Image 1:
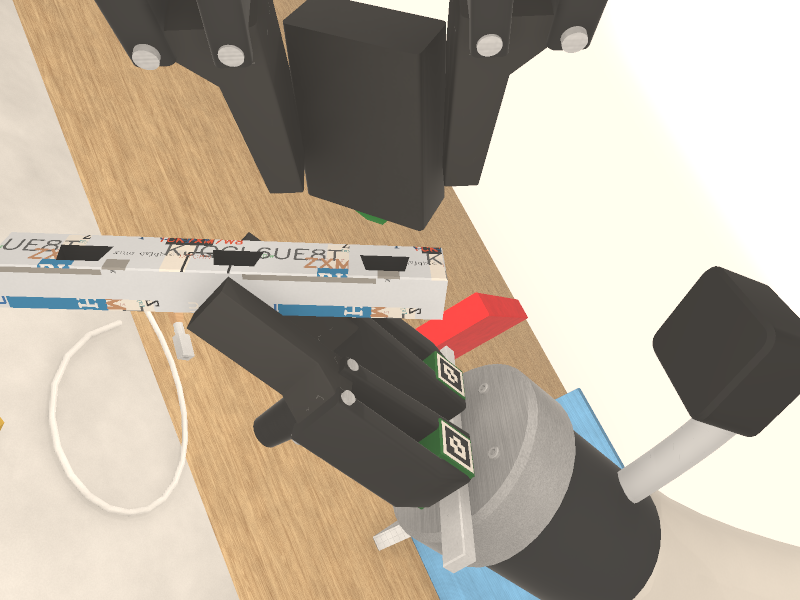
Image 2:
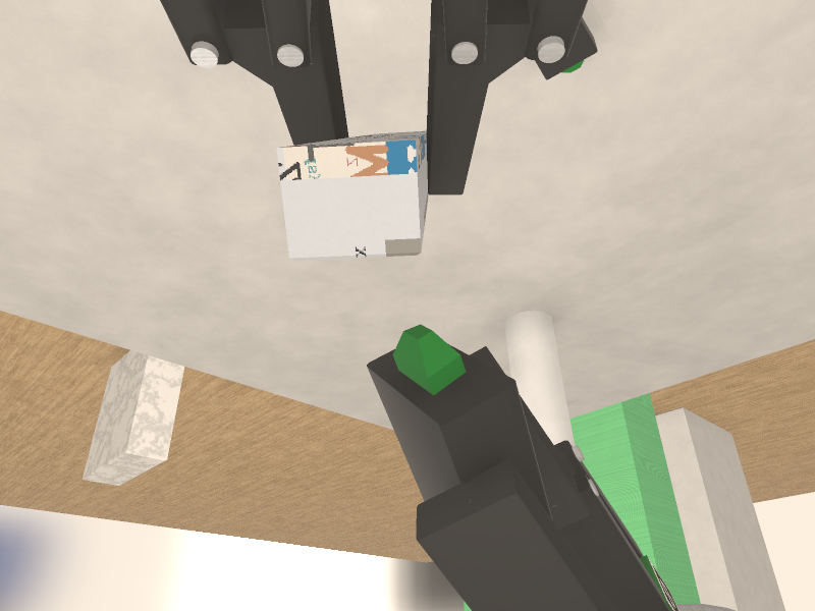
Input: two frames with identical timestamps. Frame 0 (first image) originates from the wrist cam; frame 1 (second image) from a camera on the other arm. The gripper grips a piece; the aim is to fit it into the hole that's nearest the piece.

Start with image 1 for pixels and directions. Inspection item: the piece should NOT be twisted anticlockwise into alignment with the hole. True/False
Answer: False
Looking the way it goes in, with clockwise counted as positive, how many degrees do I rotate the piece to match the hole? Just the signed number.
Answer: -28
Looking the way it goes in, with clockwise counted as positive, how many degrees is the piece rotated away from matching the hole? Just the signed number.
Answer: +28
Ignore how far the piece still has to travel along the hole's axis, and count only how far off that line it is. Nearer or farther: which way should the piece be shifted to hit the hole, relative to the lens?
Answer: Farther
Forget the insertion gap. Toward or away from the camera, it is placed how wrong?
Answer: Too much toward the camera
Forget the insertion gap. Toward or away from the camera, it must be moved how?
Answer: Away from the camera
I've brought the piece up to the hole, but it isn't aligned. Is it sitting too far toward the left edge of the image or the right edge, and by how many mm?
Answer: The left edge, 3.1 mm
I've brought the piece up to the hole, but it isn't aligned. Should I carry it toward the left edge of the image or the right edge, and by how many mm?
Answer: The right edge, 3.1 mm
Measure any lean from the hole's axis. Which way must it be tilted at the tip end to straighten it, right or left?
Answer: left
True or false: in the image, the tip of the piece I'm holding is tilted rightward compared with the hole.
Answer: True
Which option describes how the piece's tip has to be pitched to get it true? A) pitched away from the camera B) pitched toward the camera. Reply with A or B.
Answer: B
